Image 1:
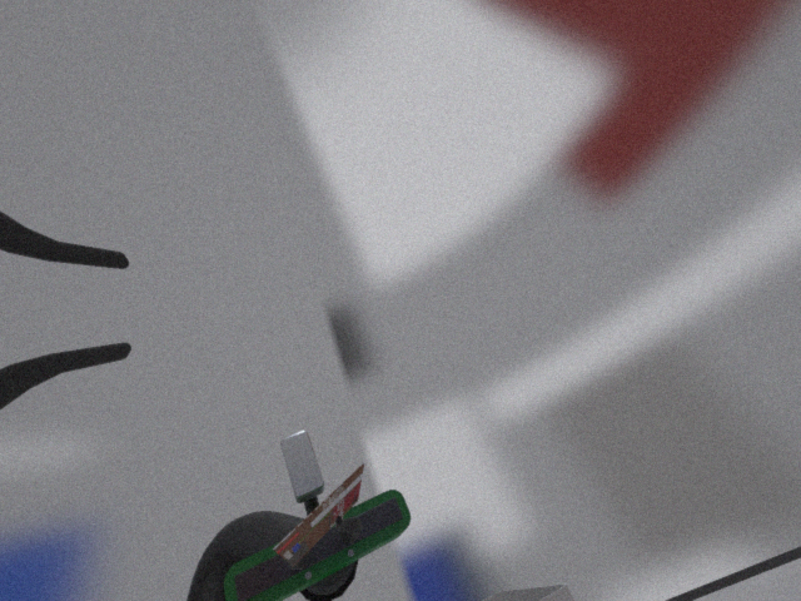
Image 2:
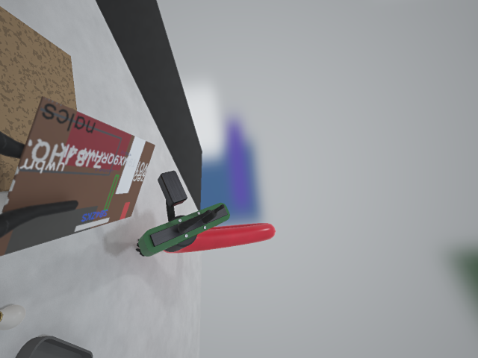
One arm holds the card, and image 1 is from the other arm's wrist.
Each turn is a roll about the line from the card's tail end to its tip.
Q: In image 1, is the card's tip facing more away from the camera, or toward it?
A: toward
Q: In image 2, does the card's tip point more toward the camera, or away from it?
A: away
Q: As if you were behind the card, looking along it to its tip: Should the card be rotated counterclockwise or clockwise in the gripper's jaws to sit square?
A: counterclockwise
